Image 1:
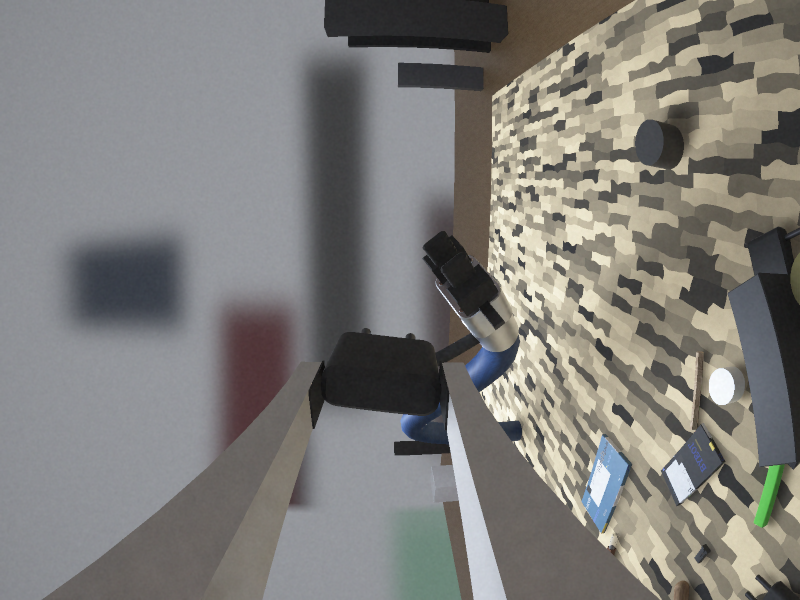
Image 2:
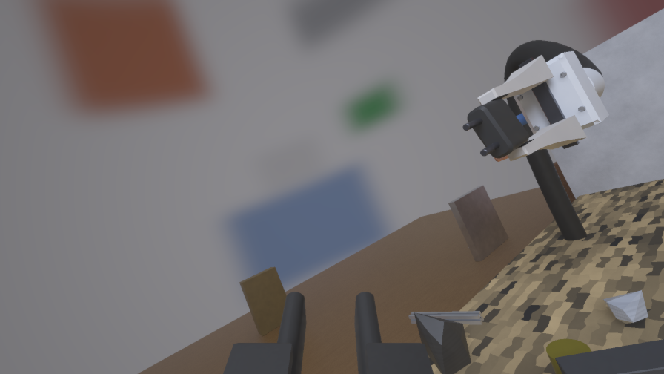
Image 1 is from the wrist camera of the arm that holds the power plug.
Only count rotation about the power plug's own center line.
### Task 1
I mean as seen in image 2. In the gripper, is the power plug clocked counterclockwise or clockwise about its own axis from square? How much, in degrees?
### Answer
7° counterclockwise
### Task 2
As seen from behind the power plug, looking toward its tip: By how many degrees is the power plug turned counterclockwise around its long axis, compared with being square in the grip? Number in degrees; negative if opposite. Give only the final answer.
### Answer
-7
